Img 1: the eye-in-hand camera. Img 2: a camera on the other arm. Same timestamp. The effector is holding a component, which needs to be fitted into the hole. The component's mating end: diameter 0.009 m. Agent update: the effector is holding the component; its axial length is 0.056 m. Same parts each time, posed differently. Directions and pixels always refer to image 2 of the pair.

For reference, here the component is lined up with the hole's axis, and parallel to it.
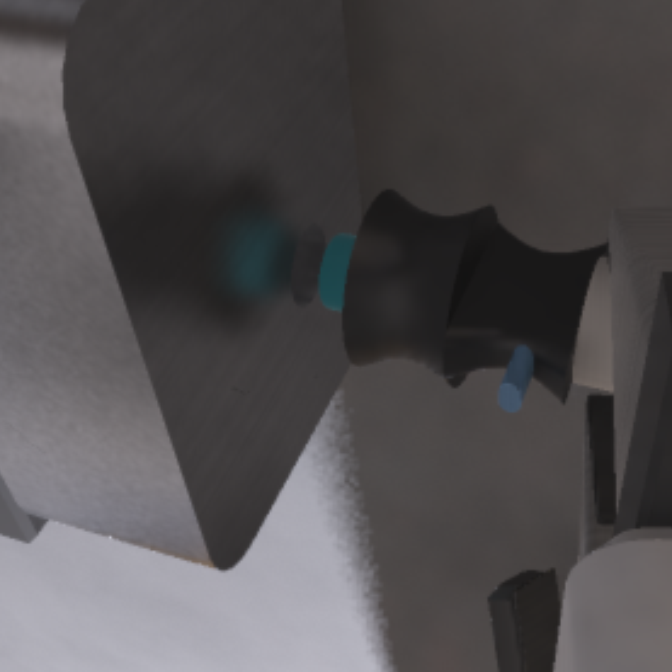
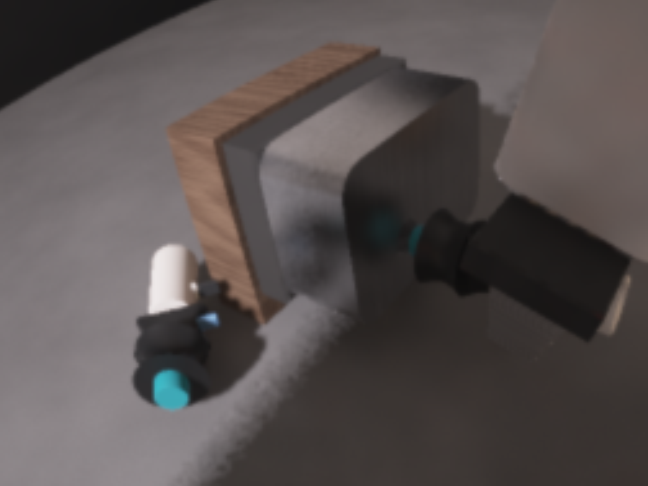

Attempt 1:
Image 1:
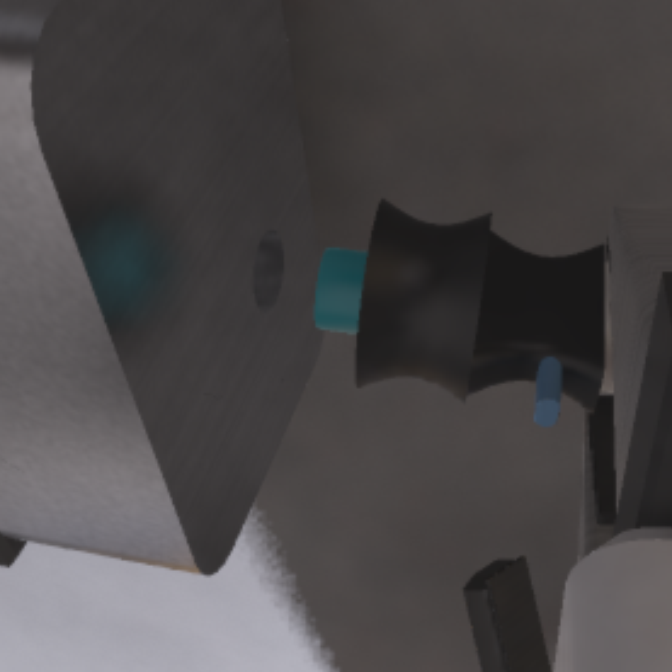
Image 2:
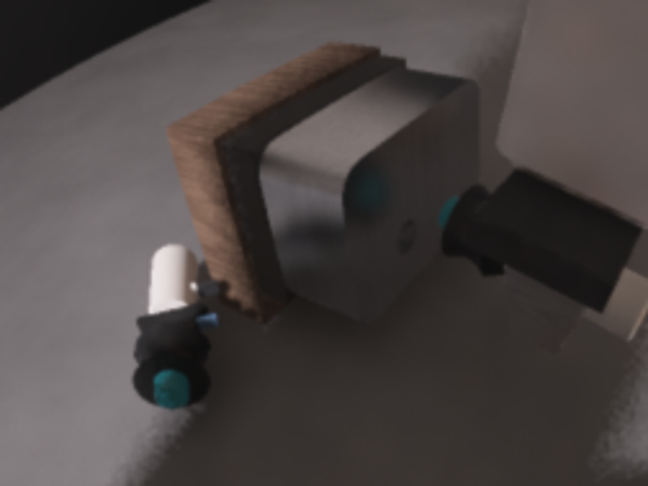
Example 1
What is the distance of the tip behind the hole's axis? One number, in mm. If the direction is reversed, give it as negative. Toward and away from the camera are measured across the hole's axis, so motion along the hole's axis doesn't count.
-1.0

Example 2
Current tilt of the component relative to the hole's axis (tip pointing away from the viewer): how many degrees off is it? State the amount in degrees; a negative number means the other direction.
1
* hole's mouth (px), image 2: [406, 237]

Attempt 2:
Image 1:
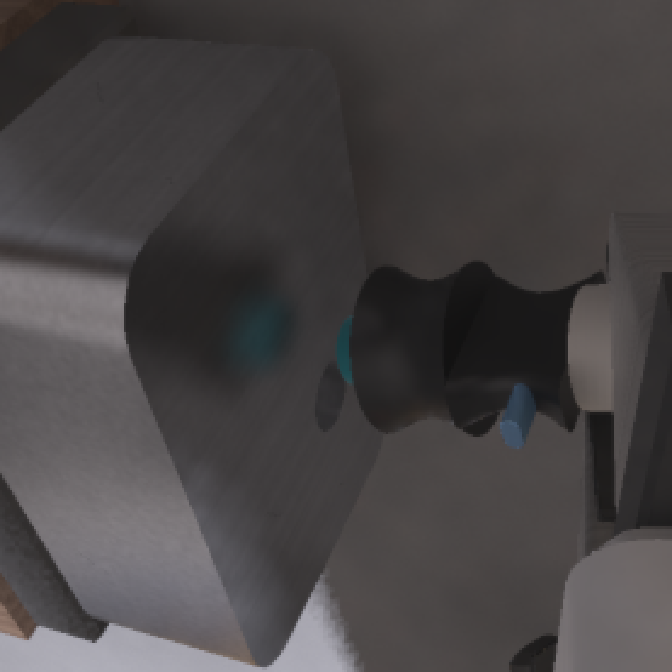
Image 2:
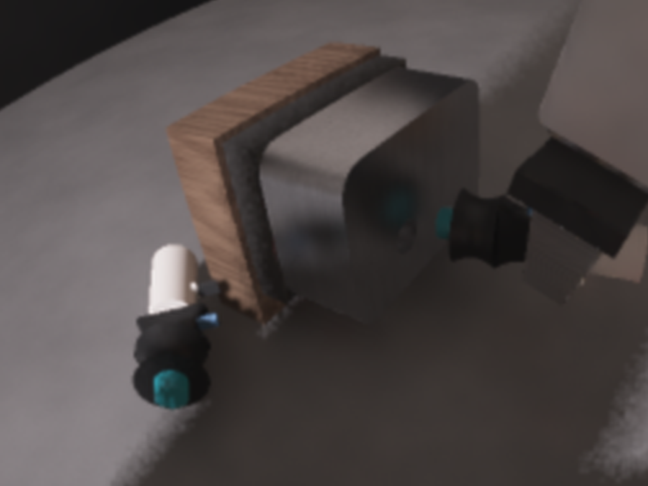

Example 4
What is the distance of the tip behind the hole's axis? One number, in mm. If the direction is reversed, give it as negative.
7.1

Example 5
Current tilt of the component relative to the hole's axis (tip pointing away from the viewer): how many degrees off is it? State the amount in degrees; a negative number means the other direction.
-10
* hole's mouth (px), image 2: [406, 237]

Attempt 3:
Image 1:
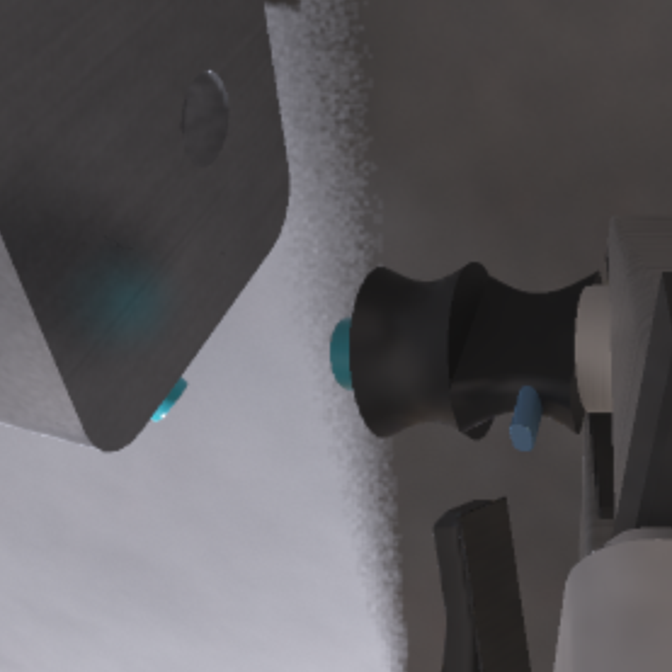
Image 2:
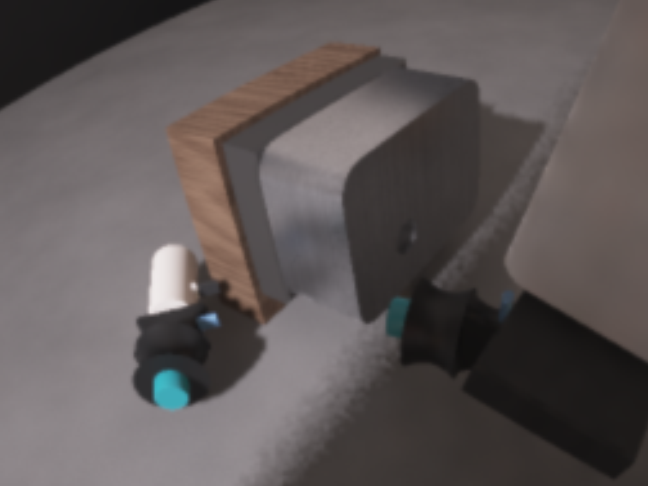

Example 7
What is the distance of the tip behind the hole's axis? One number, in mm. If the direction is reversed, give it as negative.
-21.5

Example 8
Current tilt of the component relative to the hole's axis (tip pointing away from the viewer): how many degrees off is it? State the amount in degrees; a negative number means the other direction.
-13
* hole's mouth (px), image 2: [406, 237]

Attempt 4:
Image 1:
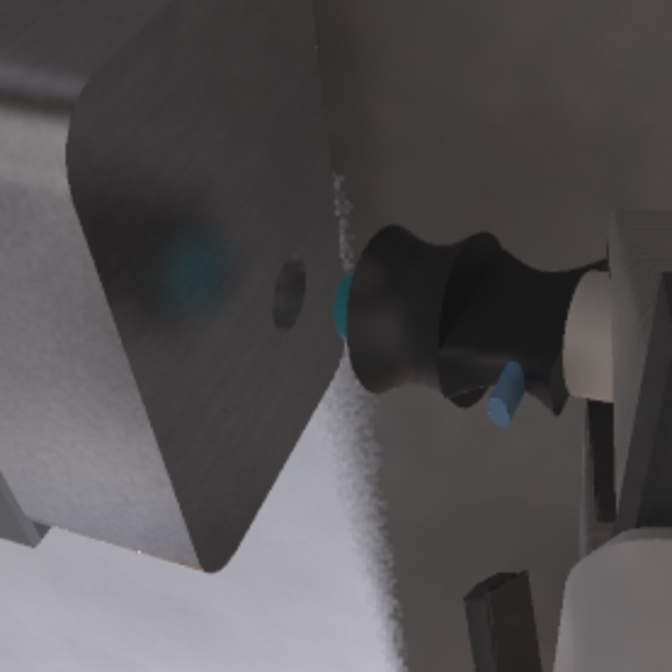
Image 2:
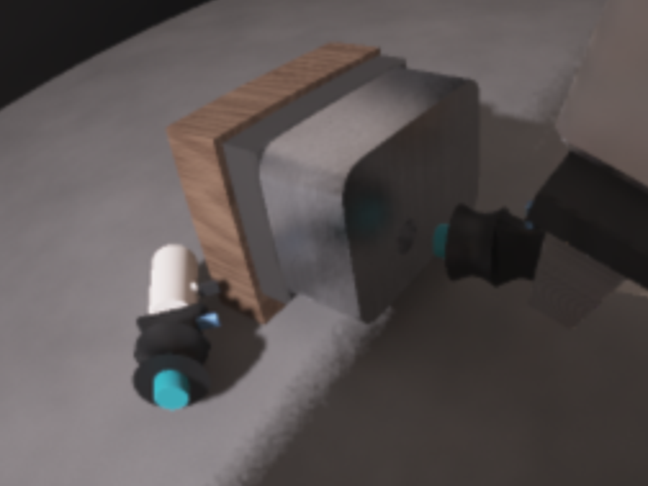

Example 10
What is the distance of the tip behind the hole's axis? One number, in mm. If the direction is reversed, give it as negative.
0.3

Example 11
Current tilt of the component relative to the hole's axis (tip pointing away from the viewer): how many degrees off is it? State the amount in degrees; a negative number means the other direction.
-4
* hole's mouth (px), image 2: [406, 237]
